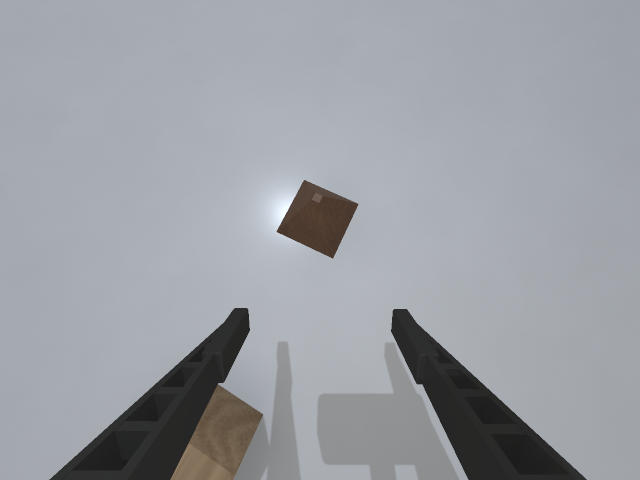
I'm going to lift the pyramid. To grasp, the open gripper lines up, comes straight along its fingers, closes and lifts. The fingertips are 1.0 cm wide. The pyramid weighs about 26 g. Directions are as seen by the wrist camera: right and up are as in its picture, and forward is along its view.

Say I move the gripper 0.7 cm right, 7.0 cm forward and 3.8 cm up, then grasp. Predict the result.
It slips out as the fingers close.
